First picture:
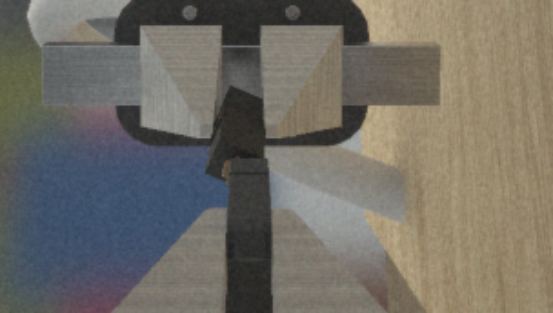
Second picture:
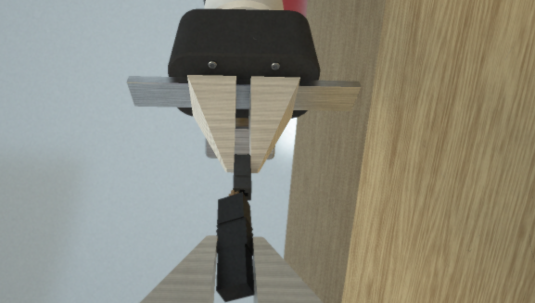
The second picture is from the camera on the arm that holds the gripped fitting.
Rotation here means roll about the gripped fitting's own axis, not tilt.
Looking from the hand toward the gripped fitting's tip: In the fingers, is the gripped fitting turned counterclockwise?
Yes
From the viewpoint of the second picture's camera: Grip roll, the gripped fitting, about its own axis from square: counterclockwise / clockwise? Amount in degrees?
Counterclockwise, 23 degrees
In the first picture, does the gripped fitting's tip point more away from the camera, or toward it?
Toward
